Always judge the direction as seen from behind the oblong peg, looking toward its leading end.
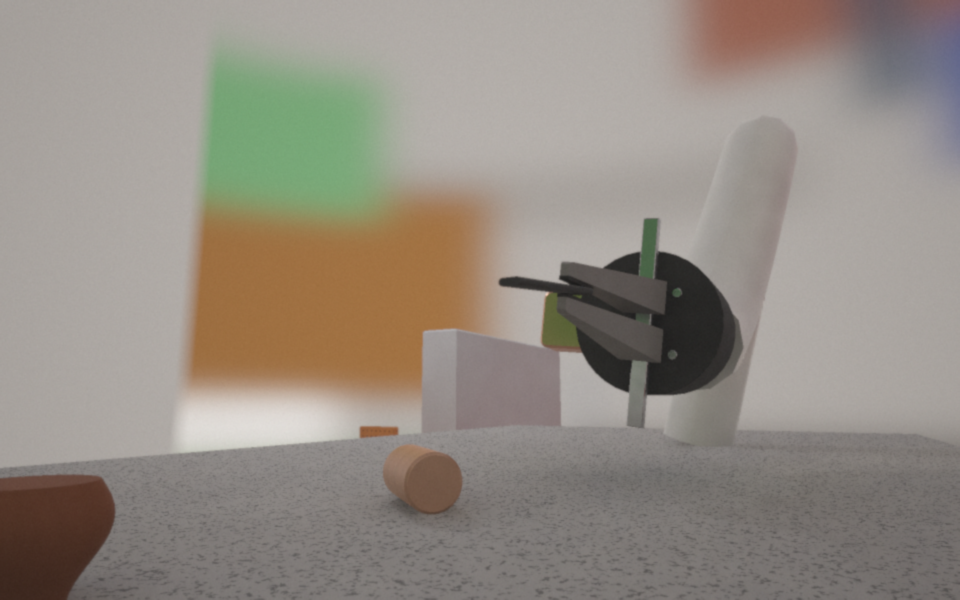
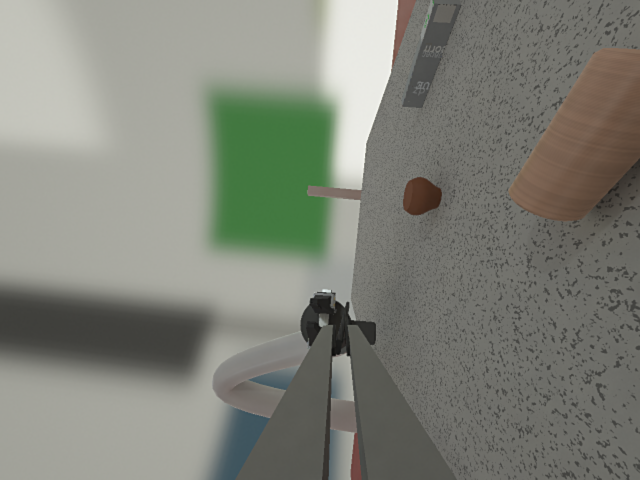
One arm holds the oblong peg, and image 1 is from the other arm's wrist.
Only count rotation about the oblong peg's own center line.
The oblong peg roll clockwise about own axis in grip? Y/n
yes
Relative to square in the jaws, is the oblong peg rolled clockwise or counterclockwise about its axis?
clockwise
